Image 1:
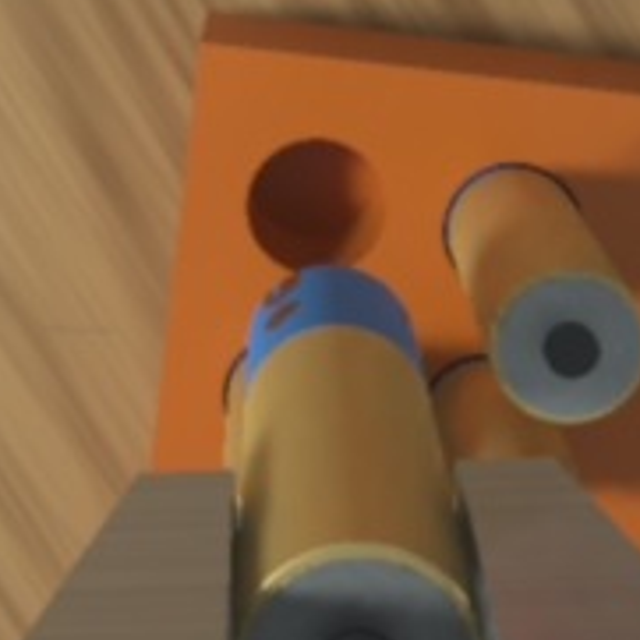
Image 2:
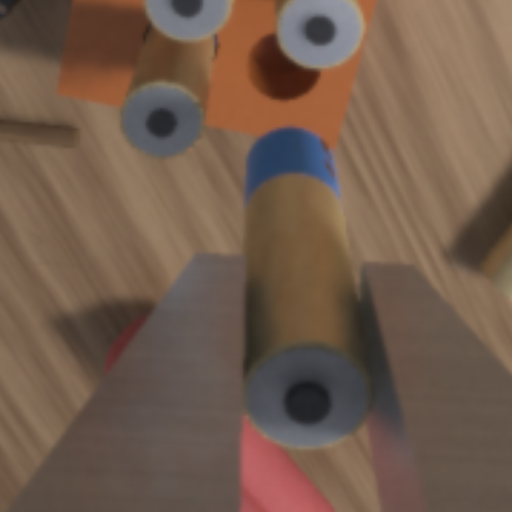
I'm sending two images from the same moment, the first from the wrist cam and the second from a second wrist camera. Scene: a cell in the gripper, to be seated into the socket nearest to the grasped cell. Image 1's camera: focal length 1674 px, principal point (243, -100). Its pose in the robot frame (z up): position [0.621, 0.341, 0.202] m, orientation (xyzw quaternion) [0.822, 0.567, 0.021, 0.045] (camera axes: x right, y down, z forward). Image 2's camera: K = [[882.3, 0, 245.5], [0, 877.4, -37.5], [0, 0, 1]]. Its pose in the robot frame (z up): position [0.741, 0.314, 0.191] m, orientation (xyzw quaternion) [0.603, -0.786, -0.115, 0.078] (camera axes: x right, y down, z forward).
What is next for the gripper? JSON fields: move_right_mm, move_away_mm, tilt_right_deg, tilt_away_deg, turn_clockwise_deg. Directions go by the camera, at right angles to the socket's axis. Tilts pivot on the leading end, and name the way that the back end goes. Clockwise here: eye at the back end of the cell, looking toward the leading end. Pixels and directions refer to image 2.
{"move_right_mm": 0.1, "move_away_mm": 0.1, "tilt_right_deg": 0, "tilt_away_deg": 0, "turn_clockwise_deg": 0}
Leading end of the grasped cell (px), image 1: (331, 344)
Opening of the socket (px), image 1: (316, 207)
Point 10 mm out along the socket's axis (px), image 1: (319, 234)
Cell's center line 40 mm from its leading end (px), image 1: (351, 578)
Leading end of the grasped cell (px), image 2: (289, 165)
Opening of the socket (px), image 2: (284, 66)
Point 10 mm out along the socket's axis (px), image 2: (285, 86)
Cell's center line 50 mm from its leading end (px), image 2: (307, 398)
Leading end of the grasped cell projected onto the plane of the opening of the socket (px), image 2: (283, 65)
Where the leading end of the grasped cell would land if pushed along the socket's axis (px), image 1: (317, 208)
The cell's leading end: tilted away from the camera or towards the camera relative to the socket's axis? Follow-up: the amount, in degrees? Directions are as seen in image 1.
0°
